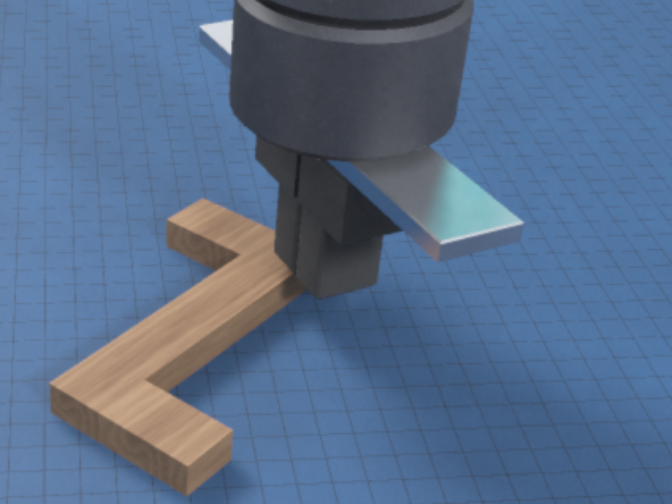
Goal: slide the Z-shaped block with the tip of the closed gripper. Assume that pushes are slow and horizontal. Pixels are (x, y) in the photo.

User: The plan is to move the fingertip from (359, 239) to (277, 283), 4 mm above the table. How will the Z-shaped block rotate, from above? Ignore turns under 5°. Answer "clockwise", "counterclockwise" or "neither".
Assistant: neither
